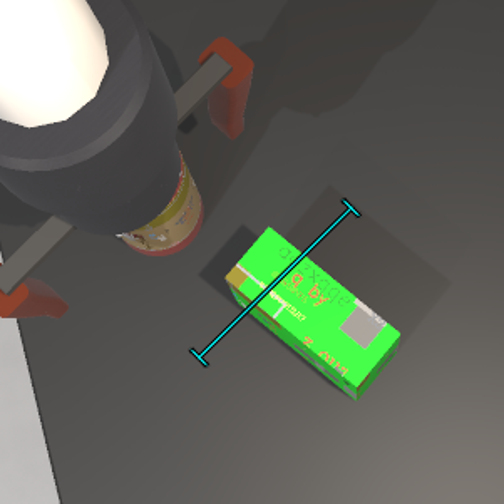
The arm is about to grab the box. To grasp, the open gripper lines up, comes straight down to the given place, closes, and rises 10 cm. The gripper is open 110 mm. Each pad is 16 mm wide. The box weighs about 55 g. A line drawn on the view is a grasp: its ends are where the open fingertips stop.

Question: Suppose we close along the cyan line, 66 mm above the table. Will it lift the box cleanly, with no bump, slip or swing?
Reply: Yes
